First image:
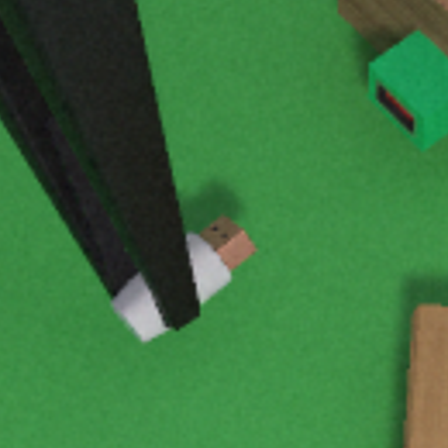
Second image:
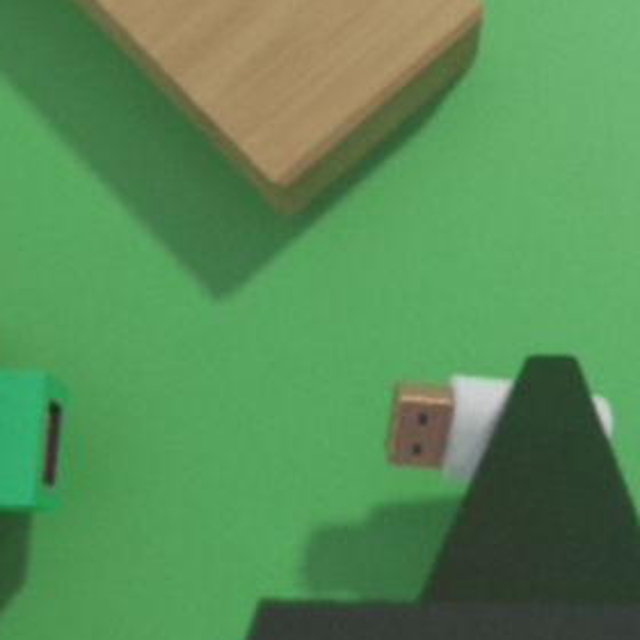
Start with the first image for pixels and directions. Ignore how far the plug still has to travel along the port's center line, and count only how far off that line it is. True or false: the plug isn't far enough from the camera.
True

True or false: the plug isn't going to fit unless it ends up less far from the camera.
False

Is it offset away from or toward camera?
Toward

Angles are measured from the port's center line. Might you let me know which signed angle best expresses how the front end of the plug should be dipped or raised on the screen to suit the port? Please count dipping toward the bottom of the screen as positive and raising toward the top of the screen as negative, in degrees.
+3°

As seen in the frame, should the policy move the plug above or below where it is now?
Above

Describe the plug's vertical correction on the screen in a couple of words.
Move it up

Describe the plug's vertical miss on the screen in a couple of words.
Too far down

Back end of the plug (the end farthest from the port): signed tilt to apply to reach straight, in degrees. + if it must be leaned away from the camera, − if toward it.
-10°

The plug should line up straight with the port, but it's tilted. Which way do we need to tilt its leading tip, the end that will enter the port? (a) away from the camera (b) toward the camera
a

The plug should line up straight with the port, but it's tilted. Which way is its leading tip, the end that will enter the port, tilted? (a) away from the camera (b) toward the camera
b
